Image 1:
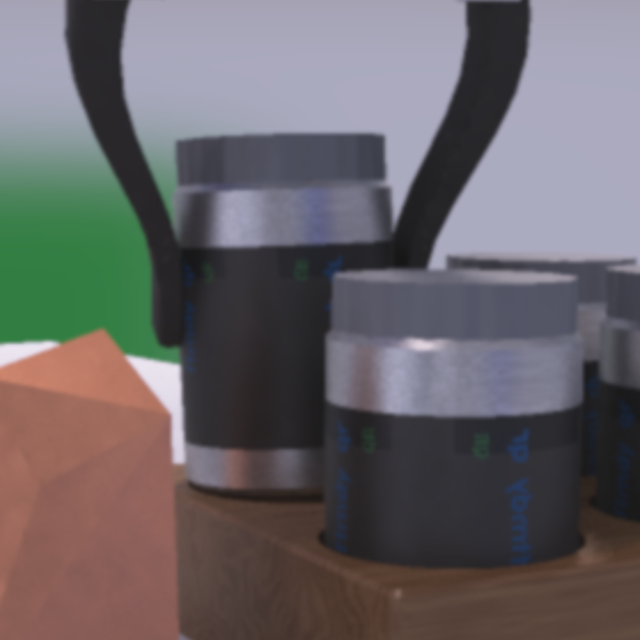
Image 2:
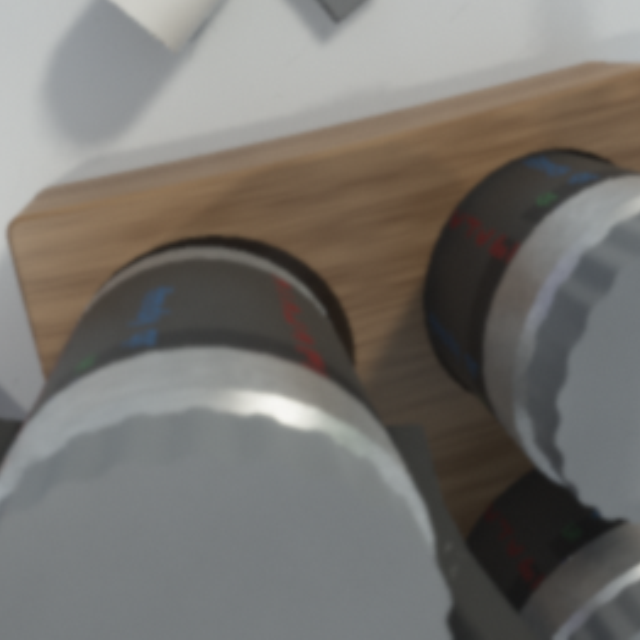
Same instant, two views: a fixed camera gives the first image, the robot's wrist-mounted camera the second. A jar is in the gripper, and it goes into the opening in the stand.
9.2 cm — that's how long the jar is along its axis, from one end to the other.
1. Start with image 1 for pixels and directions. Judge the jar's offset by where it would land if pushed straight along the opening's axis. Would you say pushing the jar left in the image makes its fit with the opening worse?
Yes
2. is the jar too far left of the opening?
yes
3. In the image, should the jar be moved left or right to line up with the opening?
Right
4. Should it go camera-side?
No.
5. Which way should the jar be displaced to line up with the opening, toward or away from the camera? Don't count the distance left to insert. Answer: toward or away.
away
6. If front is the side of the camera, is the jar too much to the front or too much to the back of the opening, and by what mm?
Too much to the front, 1.0 mm.
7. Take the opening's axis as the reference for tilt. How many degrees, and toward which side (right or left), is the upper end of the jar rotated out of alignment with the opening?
2° to the left
